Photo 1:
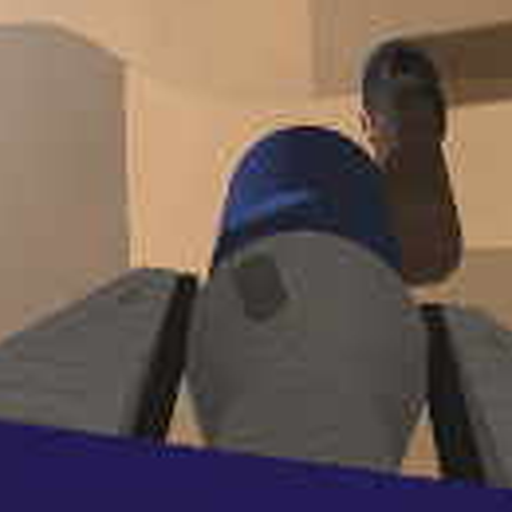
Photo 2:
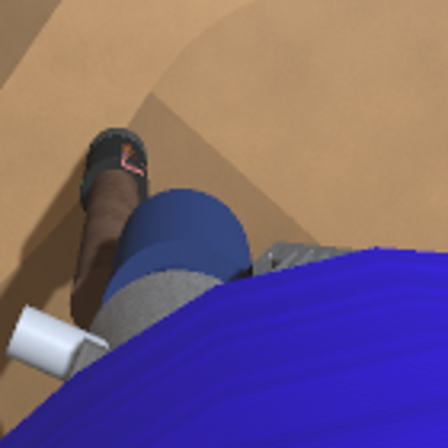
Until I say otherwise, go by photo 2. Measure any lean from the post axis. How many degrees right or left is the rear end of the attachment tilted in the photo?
5° left.

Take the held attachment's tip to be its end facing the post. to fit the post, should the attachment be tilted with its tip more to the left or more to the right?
left

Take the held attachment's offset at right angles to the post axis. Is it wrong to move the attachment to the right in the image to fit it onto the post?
Yes

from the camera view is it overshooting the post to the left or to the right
to the right

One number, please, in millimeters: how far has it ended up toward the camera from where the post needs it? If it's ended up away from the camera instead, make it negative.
+7.8 mm

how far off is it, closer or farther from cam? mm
closer, 7.8 mm

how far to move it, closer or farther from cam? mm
farther, 7.8 mm
